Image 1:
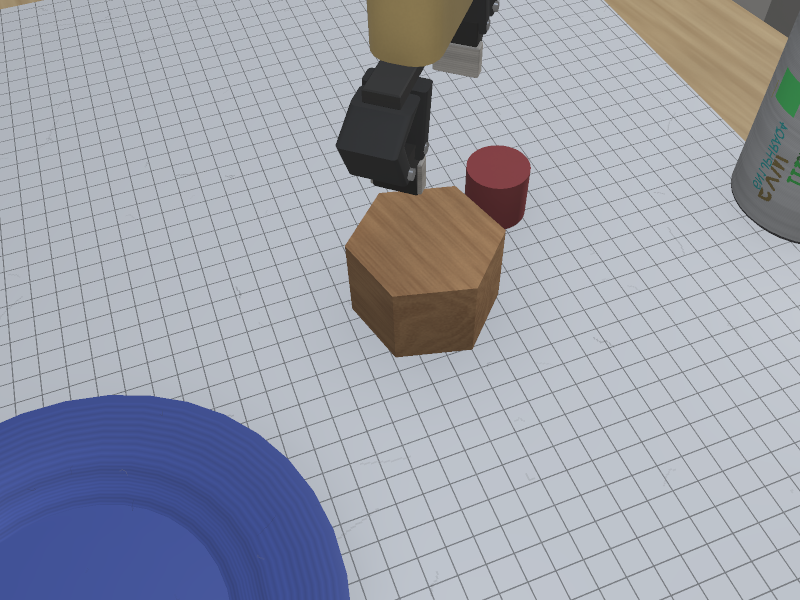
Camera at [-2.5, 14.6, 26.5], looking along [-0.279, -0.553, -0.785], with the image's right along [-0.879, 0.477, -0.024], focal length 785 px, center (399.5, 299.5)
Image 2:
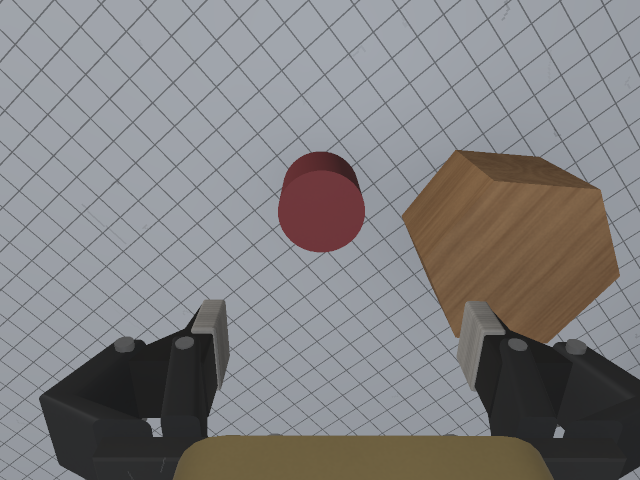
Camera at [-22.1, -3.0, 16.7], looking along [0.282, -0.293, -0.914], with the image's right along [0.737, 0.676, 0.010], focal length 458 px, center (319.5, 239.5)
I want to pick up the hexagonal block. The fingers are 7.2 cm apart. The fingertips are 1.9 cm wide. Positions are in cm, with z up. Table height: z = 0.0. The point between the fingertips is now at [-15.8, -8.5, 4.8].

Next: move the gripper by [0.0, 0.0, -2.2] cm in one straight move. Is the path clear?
No

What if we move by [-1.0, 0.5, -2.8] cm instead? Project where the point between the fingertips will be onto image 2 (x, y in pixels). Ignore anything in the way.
[330, 258]
